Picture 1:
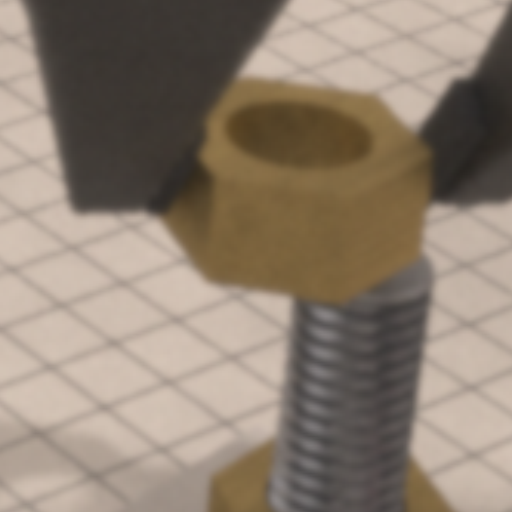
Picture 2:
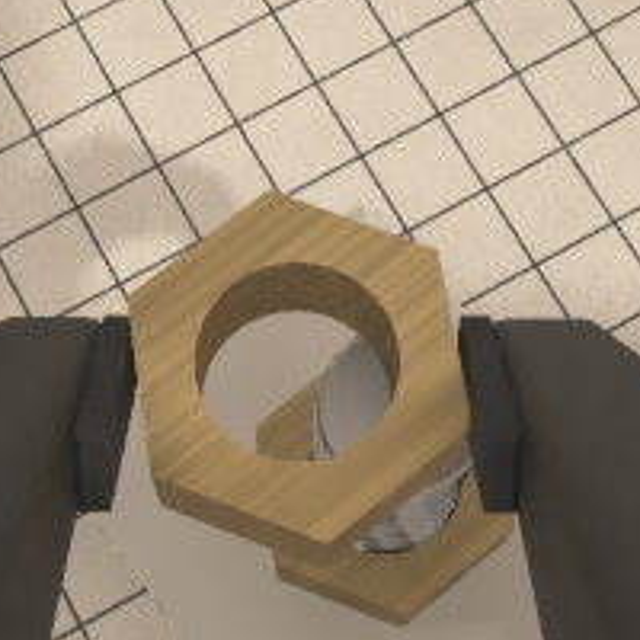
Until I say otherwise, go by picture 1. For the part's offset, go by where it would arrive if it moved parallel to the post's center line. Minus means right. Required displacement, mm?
-7 mm
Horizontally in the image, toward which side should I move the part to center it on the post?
The right.
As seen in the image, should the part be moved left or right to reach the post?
Right
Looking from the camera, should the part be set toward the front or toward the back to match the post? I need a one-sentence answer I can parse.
It should be set toward the back.
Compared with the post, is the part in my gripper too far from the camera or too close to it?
It's too close to the camera.
